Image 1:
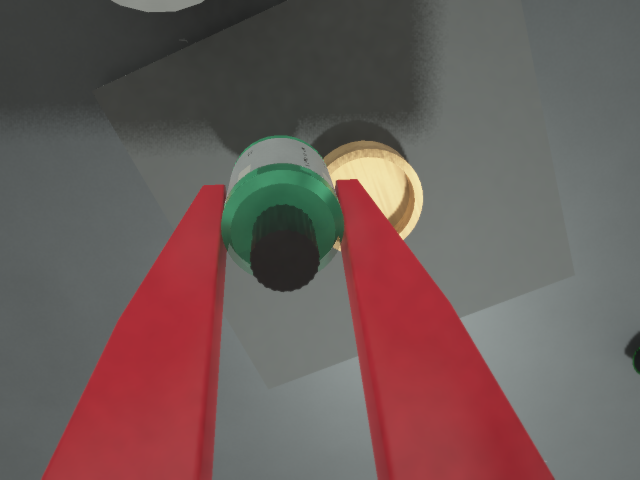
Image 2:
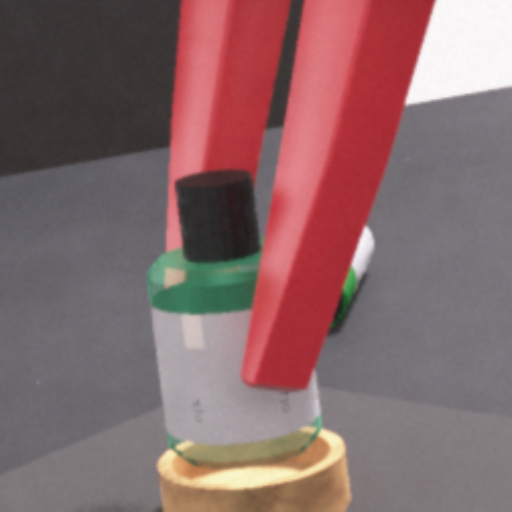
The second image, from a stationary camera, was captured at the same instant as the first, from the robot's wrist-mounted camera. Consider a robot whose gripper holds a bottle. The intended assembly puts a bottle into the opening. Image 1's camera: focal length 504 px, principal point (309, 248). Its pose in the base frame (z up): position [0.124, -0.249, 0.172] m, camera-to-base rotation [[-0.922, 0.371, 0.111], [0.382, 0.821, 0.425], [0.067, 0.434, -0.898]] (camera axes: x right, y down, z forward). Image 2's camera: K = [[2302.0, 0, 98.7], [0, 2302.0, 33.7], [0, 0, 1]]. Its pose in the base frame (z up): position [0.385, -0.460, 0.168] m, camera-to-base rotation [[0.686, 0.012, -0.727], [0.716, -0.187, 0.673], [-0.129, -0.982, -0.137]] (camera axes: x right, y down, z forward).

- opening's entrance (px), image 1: (366, 204)
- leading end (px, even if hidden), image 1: (280, 181)
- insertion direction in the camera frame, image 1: [-0.07, -0.43, 0.90]
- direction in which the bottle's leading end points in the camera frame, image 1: [-0.07, -0.44, 0.90]
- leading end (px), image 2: (246, 447)
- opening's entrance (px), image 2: (250, 455)
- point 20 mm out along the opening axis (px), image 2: (236, 341)
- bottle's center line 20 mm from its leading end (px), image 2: (231, 325)
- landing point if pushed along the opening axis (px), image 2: (254, 509)
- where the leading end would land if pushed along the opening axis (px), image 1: (279, 169)
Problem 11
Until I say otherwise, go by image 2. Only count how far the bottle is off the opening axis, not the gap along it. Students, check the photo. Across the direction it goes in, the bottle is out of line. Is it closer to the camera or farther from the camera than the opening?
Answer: Closer
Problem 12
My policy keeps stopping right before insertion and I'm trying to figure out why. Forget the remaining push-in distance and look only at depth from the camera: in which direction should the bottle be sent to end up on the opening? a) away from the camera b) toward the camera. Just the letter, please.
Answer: a
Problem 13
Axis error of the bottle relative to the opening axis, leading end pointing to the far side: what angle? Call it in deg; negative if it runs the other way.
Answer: 0
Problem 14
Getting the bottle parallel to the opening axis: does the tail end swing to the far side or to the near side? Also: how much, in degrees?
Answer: 0 degrees
